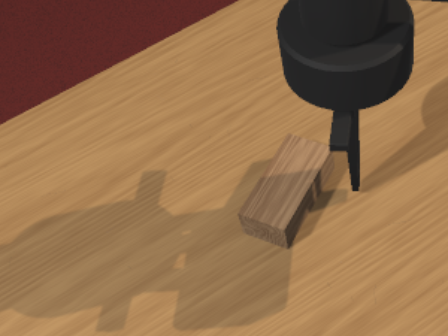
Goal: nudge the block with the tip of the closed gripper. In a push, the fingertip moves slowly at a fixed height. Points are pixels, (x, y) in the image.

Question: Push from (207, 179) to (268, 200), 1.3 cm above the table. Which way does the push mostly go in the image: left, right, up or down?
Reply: right

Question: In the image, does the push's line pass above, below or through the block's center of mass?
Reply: Below it

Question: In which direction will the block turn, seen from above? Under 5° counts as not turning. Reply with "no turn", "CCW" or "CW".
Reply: CCW
